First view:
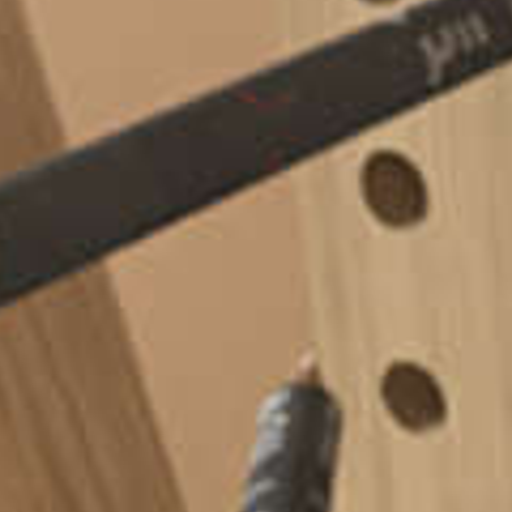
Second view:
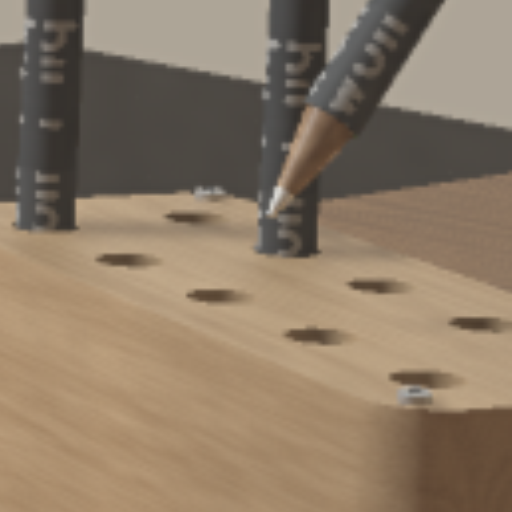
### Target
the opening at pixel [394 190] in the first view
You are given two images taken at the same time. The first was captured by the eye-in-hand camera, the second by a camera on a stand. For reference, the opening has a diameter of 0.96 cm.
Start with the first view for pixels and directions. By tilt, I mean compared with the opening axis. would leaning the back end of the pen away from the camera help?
yes
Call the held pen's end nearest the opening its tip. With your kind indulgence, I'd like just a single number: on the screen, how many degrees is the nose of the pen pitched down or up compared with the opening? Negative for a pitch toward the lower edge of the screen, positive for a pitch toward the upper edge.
+17°
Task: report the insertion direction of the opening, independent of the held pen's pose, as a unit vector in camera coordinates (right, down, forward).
[0.55, -0.42, 0.72]
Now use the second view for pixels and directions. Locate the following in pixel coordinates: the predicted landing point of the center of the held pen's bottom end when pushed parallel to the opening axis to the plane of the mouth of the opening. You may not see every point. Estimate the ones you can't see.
(264, 321)
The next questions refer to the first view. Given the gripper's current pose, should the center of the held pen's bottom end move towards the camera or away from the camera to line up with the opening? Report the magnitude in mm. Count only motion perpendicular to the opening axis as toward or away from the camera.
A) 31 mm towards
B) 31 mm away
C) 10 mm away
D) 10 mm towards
D
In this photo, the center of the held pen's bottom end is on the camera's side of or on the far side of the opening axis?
Far side
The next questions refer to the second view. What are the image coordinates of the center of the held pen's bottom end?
(269, 215)
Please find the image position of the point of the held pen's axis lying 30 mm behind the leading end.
(392, 22)
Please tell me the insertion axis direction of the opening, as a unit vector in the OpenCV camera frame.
[-0.04, 0.99, 0.13]
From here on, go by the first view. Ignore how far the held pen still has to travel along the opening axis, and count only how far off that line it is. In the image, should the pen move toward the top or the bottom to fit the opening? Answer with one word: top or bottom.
top
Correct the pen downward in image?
No
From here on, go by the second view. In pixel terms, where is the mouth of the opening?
(221, 296)
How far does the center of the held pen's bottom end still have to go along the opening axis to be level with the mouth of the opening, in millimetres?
14 mm
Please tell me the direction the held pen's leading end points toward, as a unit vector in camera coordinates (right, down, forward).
[-0.54, 0.83, -0.15]
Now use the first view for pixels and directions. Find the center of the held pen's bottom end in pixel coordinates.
(313, 359)
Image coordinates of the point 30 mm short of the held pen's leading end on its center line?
(290, 487)
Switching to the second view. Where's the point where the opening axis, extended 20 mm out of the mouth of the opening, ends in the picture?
(229, 148)
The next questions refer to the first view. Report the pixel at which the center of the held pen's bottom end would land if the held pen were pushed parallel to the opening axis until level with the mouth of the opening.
(389, 314)
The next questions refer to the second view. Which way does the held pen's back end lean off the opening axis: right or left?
Right
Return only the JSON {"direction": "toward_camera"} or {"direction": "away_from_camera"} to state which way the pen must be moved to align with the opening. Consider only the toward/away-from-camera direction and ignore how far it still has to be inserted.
{"direction": "away_from_camera"}
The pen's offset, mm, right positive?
6 mm
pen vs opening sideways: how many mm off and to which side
6 mm, right
